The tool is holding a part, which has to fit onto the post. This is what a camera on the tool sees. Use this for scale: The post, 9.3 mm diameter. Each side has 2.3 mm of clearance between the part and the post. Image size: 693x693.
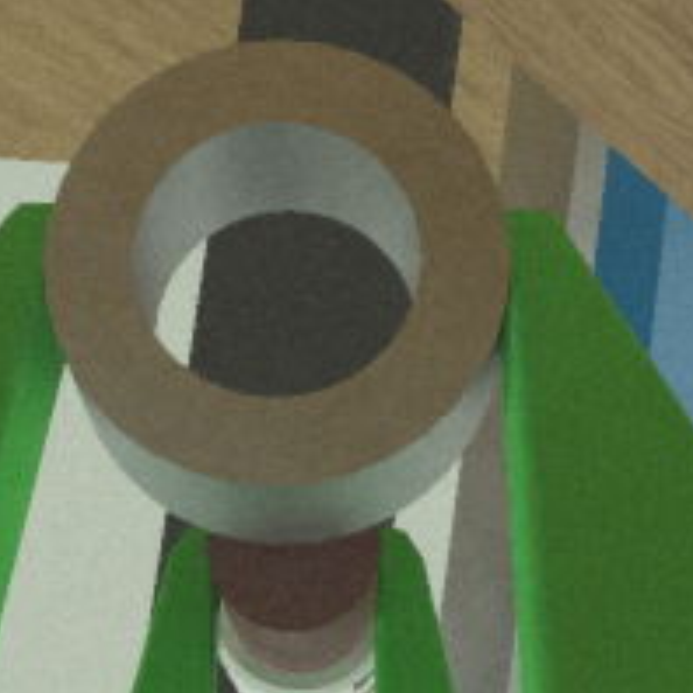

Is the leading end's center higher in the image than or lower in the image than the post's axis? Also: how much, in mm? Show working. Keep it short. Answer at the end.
Leading end at (286, 335), post at (293, 543)
Gap along the axis ≈ 1.7 mm
Pushed straight on, it lands at (287, 341)
Its miss has a component of 202.4 px up in the image
Scale that way ≈ 18.7 px/mm
Offset = 202.4 / 18.7 = 10.8 mm
=> 10.8 mm higher
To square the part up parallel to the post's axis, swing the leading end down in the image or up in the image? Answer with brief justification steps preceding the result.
Leading end at (286, 335)
10 mm back along its center line: (280, 281)
If it were straight, that would be at (283, 299)
The difference has a component of 17.8 px up in the image
At about 19.78 px/mm, that's 17.8 / 19.78 = 0.9 mm
Its rear end leans asin(0.9 / 10) = 5° that way, so its leading end points down in the image
=> Up
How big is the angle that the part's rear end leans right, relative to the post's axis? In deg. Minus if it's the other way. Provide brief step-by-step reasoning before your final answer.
Leading end at (286, 335)
10 mm back along its center line: (280, 281)
If it were straight, that would be at (283, 299)
The difference has a component of 3.6 px left
At about 20.15 px/mm, that's 3.6 / 20.15 = 0.2 mm
Its rear end leans asin(0.2 / 10) = 1° that way, so its leading end points right
=> -1
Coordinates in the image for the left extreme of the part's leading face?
(74, 335)
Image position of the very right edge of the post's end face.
(381, 543)
